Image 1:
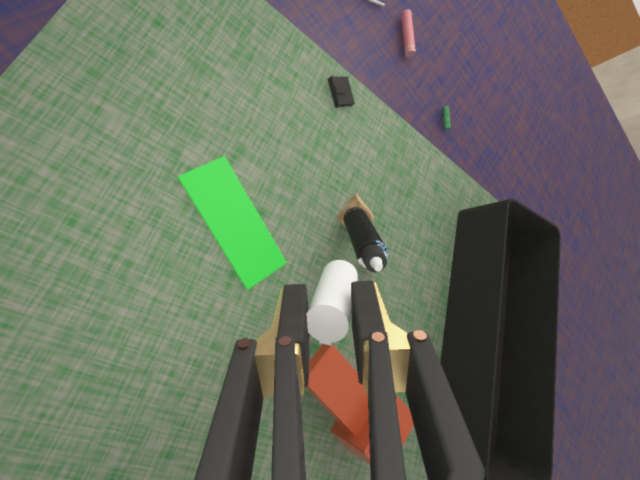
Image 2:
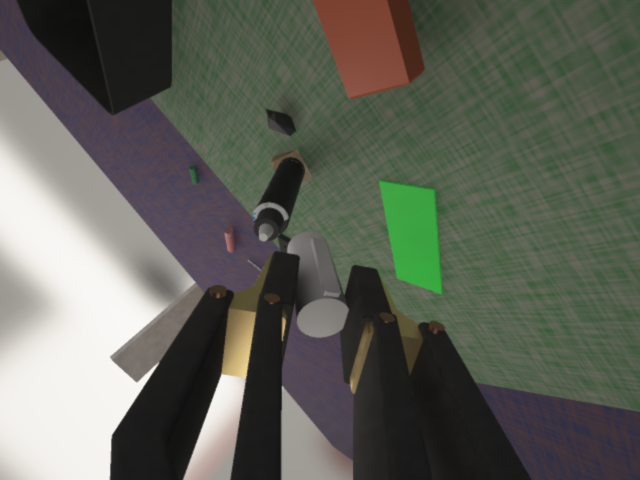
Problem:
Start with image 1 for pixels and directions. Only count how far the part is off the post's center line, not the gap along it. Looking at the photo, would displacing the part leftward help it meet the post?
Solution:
No
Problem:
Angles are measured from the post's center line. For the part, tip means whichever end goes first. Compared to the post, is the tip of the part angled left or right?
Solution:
Right.
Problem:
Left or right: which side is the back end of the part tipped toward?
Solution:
Left
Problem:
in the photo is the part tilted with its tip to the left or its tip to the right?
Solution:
right
